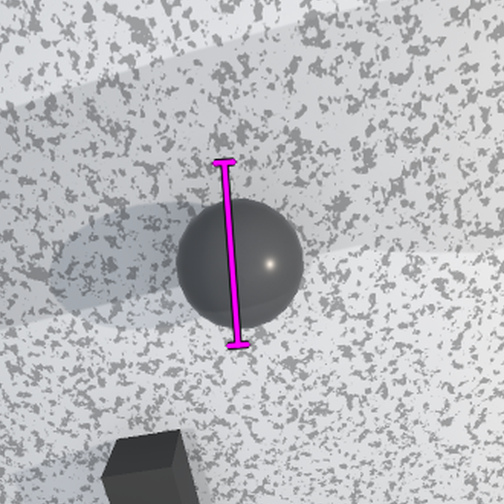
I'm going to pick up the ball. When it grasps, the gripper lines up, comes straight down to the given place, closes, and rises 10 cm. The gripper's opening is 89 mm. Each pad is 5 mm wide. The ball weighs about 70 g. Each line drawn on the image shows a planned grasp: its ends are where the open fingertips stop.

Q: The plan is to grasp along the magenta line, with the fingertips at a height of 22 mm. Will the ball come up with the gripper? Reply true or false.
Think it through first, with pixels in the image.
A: Open fingertips: (224, 162) and (238, 345)
Way in: clear.
The fingers overlap it by 38 mm from their tips.
Width at the pads: 59 mm
Once gripped, the pads press on it head-on.
Weight: about 70 g
Center of mass: (239, 265), 5 mm horizontally from the middle of where it's gripped
The pads can hold that.
Answer: true
